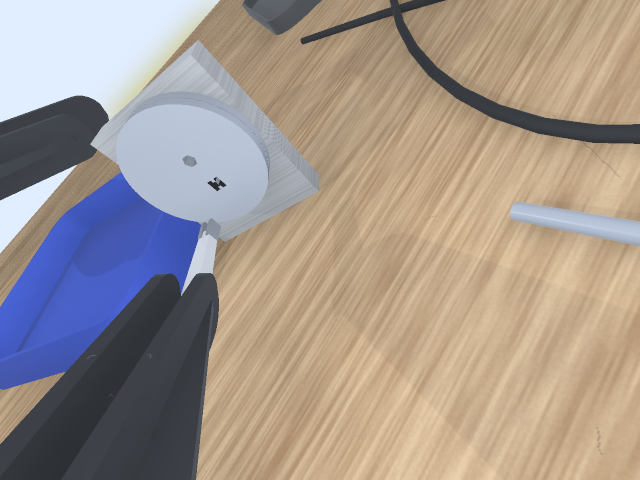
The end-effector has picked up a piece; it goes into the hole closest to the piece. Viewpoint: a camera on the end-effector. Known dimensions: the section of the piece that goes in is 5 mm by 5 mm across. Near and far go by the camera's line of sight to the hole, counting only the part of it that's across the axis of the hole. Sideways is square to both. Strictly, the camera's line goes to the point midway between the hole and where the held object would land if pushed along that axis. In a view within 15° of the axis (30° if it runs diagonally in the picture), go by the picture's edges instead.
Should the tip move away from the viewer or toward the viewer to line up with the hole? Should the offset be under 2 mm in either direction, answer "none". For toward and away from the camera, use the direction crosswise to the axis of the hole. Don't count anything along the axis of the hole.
none
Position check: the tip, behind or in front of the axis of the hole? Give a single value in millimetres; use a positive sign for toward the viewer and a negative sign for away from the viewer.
1.6
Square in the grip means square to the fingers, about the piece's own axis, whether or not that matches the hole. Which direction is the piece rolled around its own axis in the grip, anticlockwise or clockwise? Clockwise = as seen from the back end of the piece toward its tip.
Anticlockwise
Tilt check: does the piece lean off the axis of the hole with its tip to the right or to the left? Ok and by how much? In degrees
1° left
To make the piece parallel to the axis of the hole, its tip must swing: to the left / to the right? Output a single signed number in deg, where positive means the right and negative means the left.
1
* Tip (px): [211, 224]
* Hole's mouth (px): [216, 184]
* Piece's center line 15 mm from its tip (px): [204, 255]
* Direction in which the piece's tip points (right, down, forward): [-0.03, -0.74, 0.67]
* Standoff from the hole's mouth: 23.9 mm
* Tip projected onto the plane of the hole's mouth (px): [221, 182]
